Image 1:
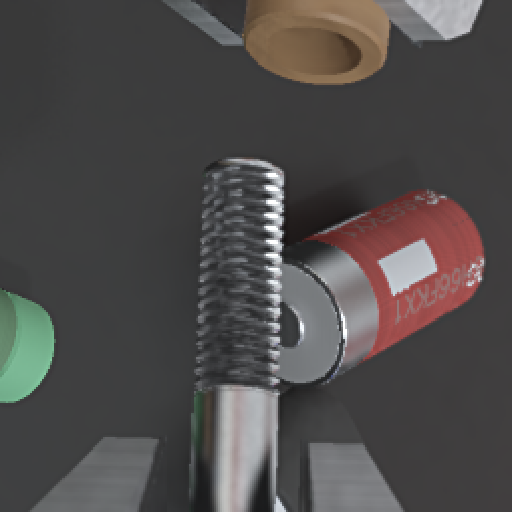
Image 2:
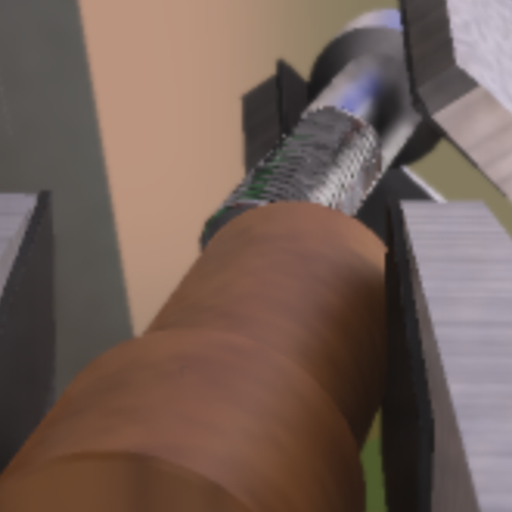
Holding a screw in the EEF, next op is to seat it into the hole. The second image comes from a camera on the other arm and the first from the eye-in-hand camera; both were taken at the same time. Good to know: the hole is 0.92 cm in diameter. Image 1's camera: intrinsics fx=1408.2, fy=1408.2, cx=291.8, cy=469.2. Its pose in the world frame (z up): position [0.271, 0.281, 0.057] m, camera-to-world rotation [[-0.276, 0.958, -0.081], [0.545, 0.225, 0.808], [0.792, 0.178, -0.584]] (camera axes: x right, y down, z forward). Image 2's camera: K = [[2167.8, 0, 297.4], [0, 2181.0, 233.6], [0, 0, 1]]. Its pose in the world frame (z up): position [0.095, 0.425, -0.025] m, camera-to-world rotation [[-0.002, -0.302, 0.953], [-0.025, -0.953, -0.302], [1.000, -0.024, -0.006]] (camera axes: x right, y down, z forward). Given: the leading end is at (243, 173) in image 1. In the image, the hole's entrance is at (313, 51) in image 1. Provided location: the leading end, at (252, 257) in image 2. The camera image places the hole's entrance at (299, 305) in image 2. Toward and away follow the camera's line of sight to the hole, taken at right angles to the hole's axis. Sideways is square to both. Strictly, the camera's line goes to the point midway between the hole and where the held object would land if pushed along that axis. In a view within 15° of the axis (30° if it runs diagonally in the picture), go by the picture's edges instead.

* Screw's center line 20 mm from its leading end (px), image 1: (236, 378)
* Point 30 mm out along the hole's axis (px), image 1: (273, 356)
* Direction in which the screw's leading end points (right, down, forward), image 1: [0.02, -0.98, 0.19]
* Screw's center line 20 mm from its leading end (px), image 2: (327, 163)
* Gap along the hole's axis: 12.0 mm
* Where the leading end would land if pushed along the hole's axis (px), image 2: (213, 317)
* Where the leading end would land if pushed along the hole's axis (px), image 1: (260, 56)

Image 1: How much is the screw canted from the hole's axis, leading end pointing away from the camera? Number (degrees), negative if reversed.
+1

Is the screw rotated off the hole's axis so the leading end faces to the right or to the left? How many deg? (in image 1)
6° left

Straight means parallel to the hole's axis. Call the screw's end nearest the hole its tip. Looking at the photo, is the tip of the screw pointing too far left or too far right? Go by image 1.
It's pointing too far left.

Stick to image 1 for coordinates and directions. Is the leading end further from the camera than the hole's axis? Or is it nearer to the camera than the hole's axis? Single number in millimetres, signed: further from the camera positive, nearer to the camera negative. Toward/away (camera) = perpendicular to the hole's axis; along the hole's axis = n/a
+2.5

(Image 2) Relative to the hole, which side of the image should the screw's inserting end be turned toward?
Right

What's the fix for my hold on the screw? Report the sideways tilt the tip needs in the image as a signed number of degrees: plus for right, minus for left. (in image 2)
3°
